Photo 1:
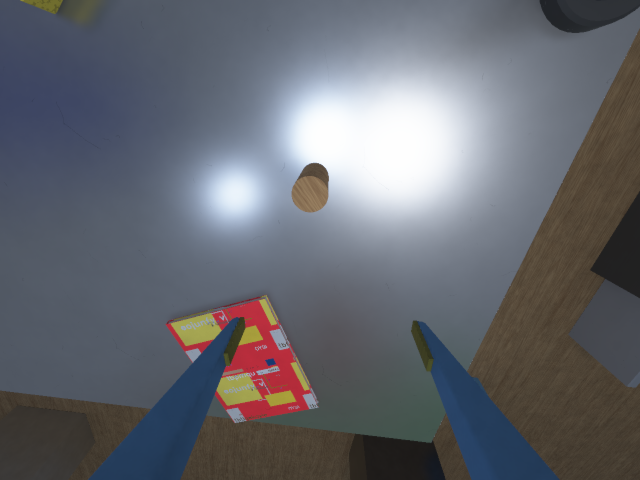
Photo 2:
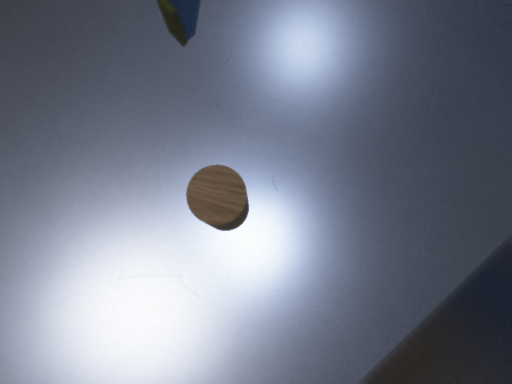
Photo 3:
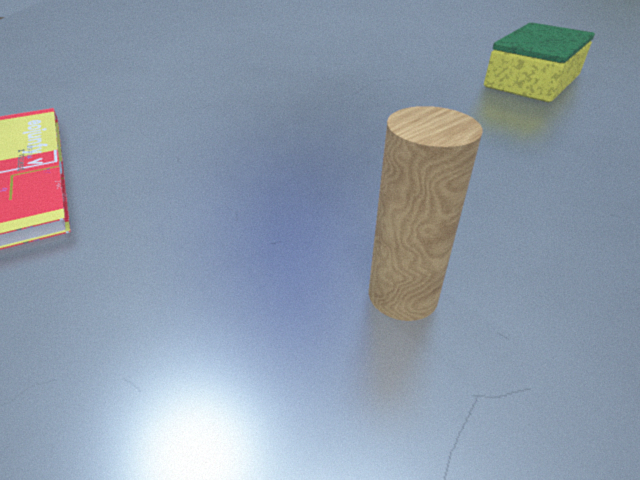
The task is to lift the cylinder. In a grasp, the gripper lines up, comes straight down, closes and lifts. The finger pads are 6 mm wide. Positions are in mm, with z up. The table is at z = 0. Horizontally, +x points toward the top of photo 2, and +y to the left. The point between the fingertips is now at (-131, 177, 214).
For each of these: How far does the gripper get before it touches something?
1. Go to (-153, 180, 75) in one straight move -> About 135 mm
